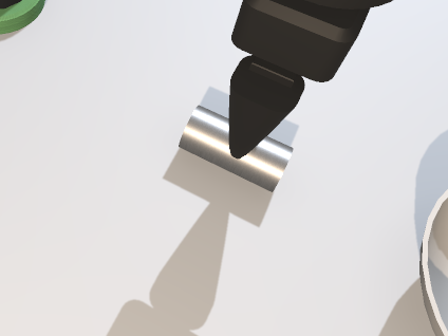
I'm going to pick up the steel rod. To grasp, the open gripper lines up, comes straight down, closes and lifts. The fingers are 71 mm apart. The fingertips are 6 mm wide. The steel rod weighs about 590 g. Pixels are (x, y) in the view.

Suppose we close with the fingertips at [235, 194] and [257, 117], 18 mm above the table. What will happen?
It's held firmly, and lifts cleanly.
